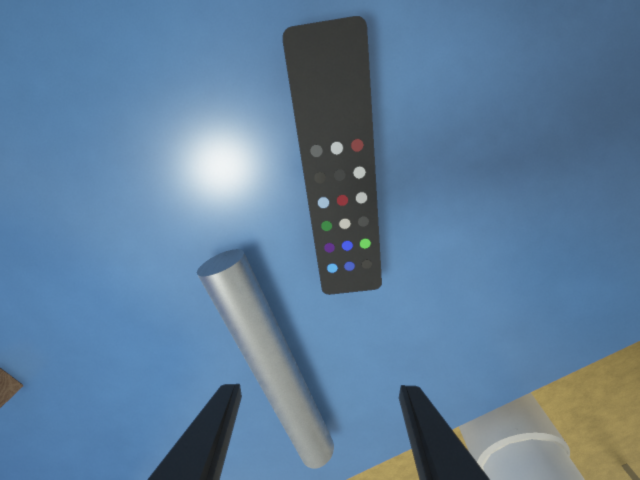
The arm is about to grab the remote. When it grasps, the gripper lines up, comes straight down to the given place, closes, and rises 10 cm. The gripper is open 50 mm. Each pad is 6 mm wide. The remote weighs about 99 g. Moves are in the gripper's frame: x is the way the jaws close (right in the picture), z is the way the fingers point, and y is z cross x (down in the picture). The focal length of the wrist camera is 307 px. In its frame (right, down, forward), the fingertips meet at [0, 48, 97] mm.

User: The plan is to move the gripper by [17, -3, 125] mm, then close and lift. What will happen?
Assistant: It's held firmly, and lifts cleanly.

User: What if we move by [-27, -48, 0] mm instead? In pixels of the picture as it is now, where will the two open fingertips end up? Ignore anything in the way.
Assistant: [113, 255] and [312, 256]

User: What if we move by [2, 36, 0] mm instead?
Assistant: [257, 458] and [394, 459]
